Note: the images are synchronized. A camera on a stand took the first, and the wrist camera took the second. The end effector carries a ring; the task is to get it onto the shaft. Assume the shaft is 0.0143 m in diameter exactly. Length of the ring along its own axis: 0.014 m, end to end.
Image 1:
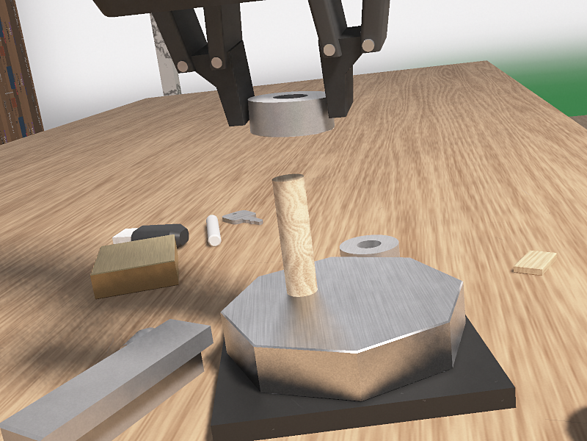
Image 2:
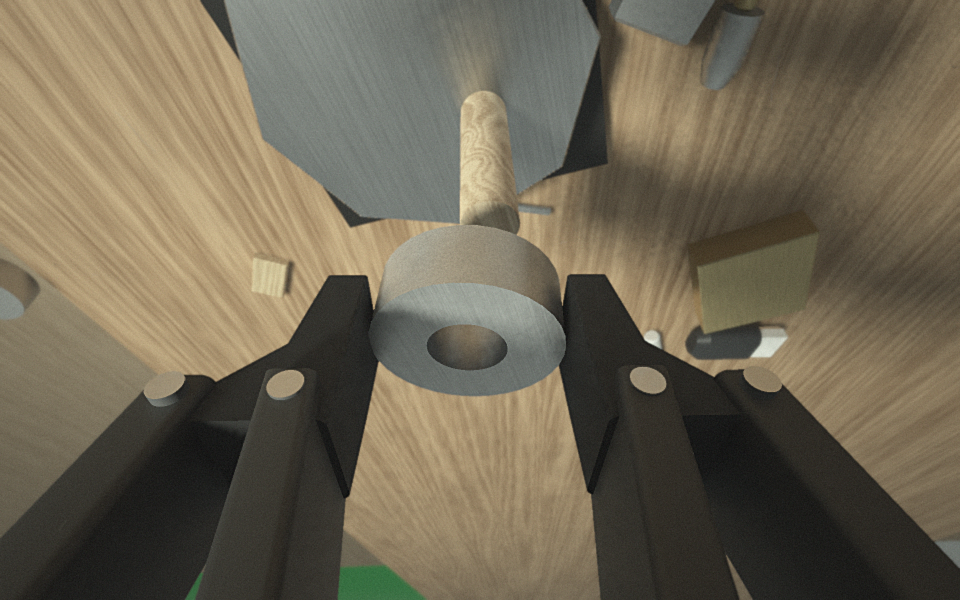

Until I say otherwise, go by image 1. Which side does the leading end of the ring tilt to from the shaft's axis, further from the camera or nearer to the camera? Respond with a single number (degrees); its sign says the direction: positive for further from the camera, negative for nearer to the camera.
1

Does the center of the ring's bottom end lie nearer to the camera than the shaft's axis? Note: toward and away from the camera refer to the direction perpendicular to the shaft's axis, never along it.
Yes

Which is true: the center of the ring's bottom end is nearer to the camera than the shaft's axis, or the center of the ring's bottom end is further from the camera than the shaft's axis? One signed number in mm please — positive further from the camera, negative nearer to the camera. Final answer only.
-1.5

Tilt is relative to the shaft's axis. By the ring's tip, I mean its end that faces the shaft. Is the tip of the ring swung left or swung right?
It's swung left.
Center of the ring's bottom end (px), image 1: x=292, y=129
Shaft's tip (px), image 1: x=287, y=177
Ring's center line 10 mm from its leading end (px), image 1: x=291, y=106
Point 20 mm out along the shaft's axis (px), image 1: x=282, y=132
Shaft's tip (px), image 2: x=490, y=225
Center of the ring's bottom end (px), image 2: x=470, y=292
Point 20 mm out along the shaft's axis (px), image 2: x=493, y=288
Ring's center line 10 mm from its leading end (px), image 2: x=468, y=331
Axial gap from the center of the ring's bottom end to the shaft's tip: 21.1 mm
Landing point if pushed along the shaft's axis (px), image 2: x=469, y=225
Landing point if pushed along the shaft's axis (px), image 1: x=298, y=177
